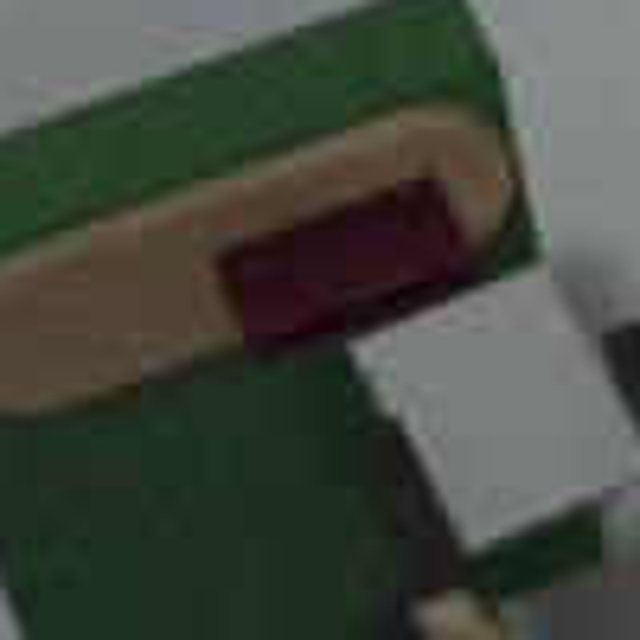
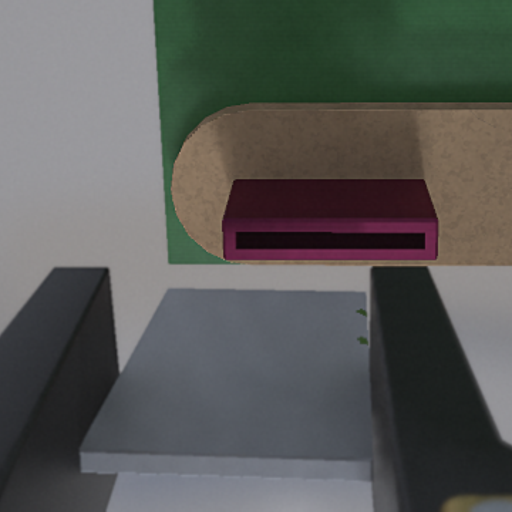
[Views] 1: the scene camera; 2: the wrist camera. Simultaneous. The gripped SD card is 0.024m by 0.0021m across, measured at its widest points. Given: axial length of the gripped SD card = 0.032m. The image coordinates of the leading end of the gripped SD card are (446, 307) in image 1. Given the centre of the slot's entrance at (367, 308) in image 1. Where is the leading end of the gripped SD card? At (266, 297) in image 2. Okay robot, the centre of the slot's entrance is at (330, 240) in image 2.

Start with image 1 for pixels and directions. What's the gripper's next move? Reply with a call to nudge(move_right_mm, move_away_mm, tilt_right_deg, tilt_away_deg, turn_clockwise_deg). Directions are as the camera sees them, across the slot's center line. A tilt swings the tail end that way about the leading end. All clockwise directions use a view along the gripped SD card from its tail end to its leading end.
nudge(-8.2, 2.7, -2, -6, 0)
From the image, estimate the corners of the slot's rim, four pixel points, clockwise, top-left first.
(265, 339), (464, 265), (467, 278), (269, 352)
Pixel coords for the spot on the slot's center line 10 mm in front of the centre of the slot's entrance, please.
(396, 368)
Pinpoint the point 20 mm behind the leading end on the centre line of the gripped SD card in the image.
(516, 435)
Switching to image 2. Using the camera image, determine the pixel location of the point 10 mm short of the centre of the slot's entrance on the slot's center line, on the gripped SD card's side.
(331, 279)
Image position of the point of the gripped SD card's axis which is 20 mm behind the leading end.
(244, 386)
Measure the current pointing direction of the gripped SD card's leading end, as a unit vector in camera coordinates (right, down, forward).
[0.07, -0.16, 0.98]
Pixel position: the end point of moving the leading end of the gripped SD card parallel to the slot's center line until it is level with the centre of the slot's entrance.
(270, 267)
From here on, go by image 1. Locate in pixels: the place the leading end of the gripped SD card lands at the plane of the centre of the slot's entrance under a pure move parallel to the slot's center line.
(424, 264)
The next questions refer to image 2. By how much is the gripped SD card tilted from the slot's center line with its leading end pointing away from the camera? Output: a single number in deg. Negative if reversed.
5.4
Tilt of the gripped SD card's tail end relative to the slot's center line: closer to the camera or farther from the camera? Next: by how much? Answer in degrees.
5.4 degrees closer
